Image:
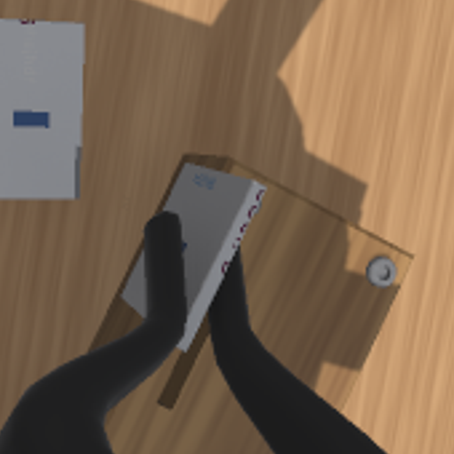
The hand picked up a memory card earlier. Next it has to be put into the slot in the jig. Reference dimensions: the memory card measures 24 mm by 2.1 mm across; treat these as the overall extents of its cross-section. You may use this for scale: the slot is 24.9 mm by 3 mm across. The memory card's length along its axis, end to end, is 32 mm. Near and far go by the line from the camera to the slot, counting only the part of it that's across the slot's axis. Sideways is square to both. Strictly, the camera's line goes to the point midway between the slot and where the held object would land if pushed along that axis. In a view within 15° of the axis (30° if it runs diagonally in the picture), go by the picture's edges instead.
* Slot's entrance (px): x=196, y=338
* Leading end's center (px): x=158, y=231
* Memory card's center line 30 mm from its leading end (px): x=215, y=263
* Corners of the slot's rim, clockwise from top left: x=221, y=267, x=236, y=274, x=171, y=410, x=156, y=403
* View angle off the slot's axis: 22.7°
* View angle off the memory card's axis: 16.7°
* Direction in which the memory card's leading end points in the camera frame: [-0.20, -0.10, 0.97]
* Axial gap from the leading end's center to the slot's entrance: 1 mm
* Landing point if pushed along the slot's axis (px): x=157, y=231
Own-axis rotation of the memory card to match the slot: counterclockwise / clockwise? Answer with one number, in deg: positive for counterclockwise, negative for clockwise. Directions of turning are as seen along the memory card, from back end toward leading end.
-0.9
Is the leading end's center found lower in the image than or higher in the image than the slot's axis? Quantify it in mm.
Higher, 13 mm
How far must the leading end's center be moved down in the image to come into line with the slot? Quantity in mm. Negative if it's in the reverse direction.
13
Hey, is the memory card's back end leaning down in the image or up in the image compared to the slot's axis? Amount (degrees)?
Down, 3.1°
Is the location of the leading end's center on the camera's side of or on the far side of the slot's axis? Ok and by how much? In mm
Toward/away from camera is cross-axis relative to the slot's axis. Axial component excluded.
Camera's side, 14 mm
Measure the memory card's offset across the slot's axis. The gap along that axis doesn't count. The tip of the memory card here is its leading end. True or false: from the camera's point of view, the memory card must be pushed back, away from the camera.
True
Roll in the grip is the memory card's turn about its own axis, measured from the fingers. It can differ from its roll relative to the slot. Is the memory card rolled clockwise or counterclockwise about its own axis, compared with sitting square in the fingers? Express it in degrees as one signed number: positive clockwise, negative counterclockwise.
8.9
